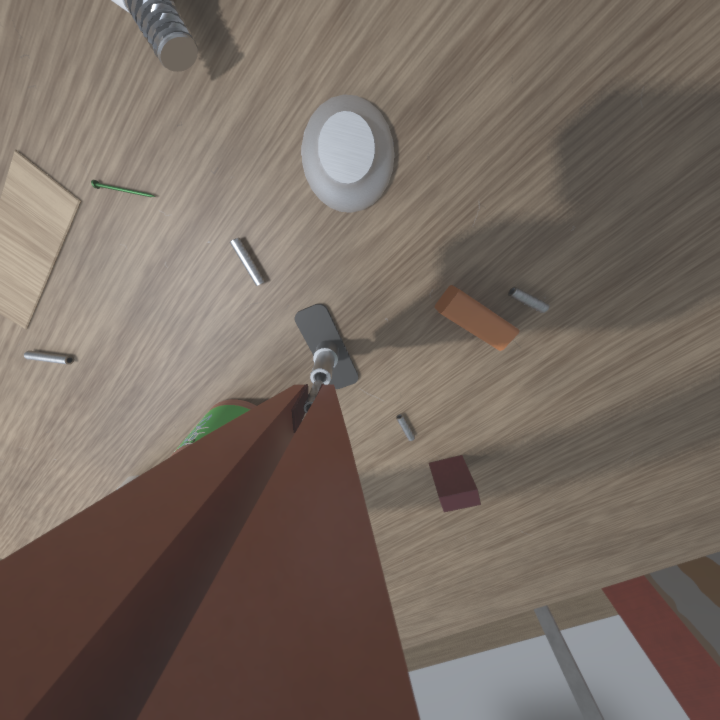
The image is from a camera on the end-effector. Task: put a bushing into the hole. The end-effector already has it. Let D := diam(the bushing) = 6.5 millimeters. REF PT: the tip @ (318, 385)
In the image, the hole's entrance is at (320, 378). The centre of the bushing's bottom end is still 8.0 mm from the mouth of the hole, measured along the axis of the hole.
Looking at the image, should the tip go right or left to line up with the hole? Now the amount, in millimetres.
Left, 0.1 mm

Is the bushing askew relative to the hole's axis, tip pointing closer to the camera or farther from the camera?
Farther
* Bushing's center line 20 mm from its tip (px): (312, 401)
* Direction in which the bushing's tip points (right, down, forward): [-0.02, -0.28, 0.96]
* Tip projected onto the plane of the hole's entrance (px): (320, 378)
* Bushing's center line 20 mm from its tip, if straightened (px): (312, 408)
